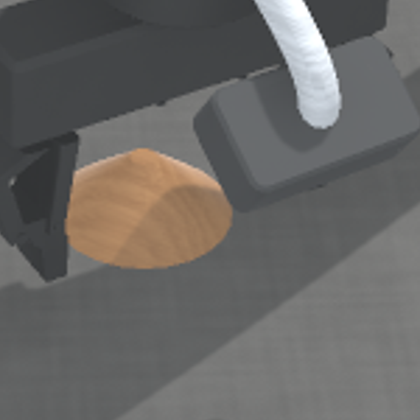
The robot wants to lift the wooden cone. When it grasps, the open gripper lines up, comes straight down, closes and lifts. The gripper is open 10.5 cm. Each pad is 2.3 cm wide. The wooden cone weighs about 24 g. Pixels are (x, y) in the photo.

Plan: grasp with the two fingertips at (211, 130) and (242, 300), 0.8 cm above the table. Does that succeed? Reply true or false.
false
